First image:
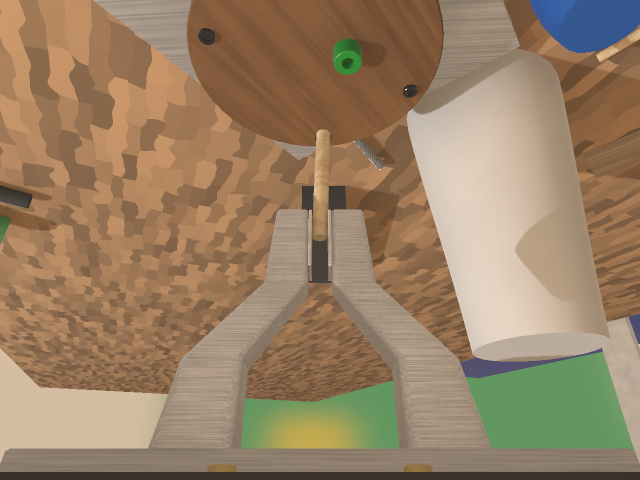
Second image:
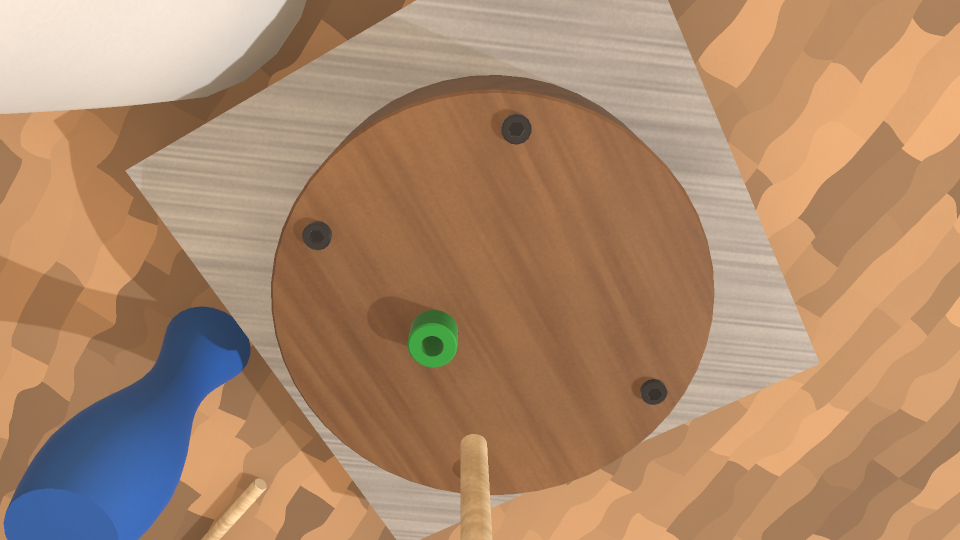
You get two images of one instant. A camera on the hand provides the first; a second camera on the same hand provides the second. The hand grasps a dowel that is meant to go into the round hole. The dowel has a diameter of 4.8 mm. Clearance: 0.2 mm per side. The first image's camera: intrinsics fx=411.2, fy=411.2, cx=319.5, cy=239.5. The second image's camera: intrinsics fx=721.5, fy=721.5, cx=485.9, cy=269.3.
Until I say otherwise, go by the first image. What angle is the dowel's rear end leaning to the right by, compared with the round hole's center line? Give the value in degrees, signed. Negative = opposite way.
-2
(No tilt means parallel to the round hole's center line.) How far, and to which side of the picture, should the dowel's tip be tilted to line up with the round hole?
2° to the left
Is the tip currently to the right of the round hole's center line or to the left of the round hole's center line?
Left
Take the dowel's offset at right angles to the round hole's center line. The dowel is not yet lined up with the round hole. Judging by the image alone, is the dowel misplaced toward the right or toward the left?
Toward the left
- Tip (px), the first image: (323, 133)
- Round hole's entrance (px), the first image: (348, 63)
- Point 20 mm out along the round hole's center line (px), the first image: (349, 100)
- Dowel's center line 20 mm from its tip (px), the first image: (321, 179)
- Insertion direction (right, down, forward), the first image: [0.00, -0.88, 0.47]
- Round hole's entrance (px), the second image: (432, 346)
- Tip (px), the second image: (473, 444)
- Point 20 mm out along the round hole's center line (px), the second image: (425, 392)
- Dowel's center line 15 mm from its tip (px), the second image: (475, 501)
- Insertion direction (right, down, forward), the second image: [0.00, -0.36, 0.93]
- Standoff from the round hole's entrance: 35.5 mm
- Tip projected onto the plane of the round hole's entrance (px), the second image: (475, 351)
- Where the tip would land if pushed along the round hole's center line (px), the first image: (323, 64)
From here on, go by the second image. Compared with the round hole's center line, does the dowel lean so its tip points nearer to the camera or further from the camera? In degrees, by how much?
Nearer, 1°
